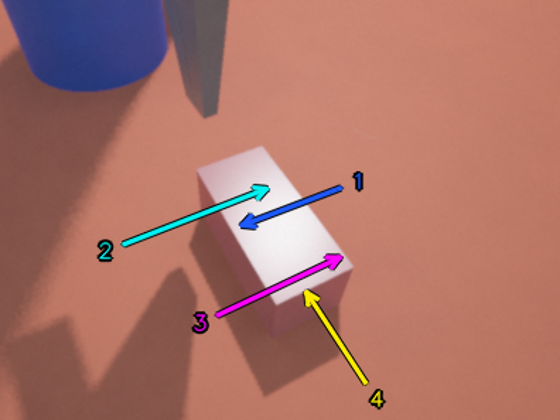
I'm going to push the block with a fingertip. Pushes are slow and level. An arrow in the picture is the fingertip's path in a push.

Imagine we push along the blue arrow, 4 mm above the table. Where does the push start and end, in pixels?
From (340, 188) to (242, 225)

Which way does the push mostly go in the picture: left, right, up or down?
left

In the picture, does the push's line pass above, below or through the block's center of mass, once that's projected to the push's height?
Above it

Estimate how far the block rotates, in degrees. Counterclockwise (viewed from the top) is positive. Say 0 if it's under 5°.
25
